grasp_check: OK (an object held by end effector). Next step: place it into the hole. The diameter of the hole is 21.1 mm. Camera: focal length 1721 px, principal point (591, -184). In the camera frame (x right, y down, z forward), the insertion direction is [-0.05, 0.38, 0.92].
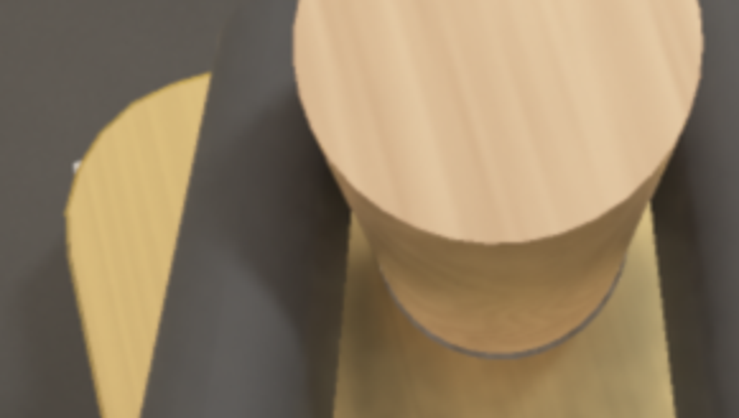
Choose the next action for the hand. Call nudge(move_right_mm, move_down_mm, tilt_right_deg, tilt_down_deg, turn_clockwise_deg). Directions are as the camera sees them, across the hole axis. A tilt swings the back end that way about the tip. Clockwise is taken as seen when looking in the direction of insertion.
nudge(0.1, 0.0, 0, 0, 0)
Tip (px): (501, 222)
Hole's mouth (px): (502, 226)
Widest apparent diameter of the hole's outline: 260 px
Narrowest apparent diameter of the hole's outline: 253 px
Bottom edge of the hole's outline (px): (499, 359)
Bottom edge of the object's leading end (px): (499, 353)
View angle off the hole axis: 9°
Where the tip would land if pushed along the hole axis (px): (501, 226)
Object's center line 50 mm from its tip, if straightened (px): (499, 75)
